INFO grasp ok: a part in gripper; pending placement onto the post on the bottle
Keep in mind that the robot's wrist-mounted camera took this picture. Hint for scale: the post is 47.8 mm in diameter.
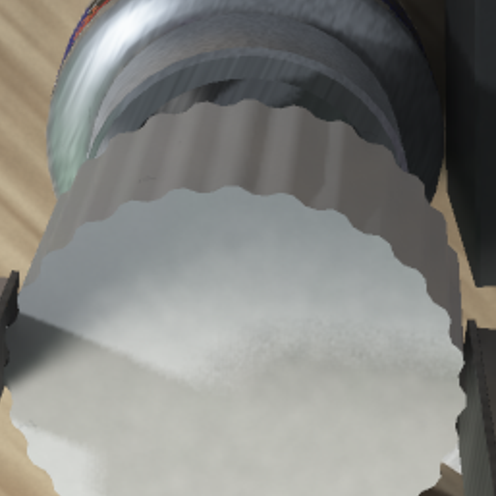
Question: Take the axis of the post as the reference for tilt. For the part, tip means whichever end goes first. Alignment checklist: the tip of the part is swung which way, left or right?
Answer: right

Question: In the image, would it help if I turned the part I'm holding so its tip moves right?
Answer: No

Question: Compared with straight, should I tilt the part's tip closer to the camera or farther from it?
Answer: Farther from the camera.

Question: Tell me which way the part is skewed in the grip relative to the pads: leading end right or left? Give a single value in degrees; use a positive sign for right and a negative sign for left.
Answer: +2

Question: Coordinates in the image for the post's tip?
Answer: [247, 204]

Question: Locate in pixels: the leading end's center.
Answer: [249, 287]

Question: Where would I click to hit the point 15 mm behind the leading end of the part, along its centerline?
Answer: [237, 357]

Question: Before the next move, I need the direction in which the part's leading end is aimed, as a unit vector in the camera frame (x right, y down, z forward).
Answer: [0.06, -0.38, 0.92]

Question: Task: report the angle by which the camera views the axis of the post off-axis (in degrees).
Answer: 26

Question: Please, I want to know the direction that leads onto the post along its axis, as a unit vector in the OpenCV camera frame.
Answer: [-0.05, -0.30, 0.95]

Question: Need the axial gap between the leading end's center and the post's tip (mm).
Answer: 24.4

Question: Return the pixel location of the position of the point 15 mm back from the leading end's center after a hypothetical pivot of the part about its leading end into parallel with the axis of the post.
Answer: [250, 348]

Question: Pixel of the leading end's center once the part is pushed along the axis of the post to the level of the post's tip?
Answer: [248, 205]
